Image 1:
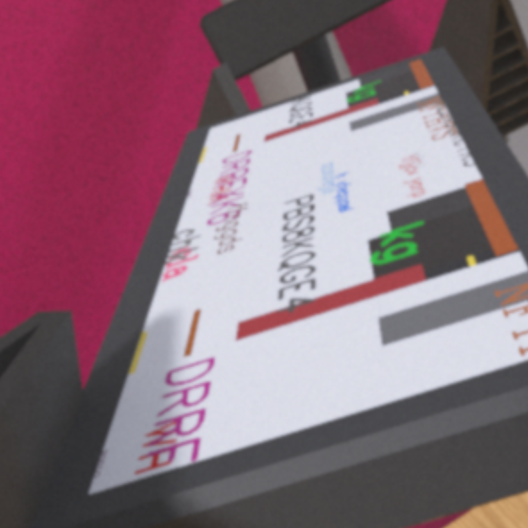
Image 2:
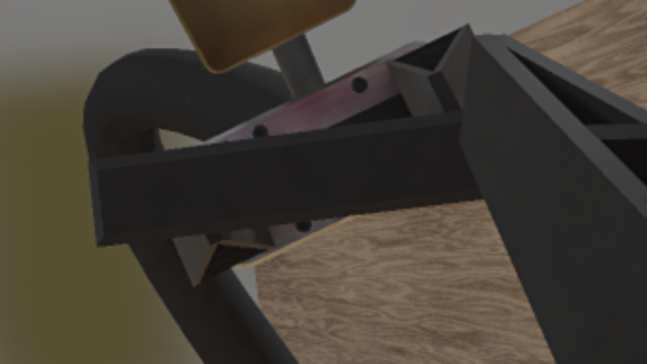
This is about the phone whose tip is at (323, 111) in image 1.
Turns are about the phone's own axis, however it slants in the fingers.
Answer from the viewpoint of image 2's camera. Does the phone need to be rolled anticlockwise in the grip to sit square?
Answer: Yes

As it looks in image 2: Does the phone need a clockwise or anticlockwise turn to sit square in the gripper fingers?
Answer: Anticlockwise
